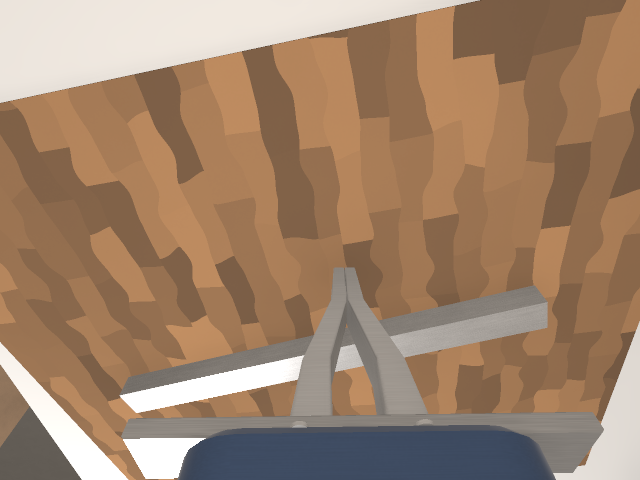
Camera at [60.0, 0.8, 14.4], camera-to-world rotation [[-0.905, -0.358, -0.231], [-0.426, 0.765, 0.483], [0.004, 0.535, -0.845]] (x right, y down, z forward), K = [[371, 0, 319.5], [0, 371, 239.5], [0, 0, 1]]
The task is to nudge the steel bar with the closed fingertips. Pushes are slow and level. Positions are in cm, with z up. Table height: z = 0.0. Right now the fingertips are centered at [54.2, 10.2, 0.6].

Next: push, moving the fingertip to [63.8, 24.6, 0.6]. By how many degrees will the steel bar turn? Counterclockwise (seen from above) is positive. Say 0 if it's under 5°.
0
